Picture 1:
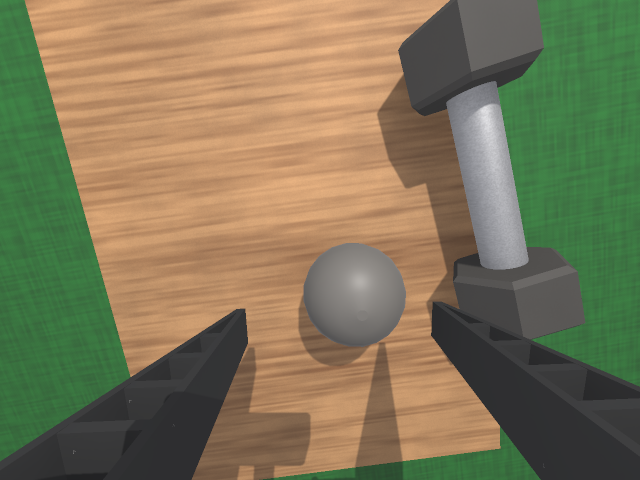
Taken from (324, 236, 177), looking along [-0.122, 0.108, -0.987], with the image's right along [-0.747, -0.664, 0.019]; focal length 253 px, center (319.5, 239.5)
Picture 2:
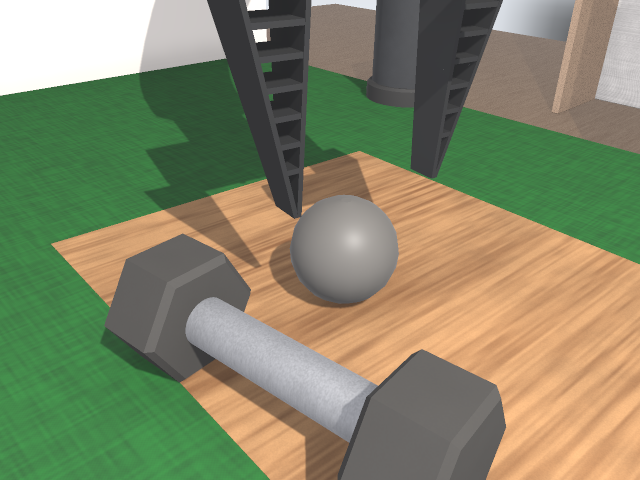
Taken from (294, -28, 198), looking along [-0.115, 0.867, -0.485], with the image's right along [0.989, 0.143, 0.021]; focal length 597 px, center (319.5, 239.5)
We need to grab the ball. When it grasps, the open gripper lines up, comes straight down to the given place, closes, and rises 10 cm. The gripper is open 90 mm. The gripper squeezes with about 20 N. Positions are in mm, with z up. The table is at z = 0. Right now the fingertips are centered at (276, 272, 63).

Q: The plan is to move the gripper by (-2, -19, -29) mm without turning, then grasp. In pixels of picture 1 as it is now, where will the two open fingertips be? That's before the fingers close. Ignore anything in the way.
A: (283, 281) and (435, 275)

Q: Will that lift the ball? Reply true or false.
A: true

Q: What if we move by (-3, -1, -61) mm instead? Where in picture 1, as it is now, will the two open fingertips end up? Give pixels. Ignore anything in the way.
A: (274, 285) and (398, 280)

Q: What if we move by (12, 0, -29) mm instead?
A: (243, 289) and (395, 283)

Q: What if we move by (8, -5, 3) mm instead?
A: (239, 311) and (430, 303)
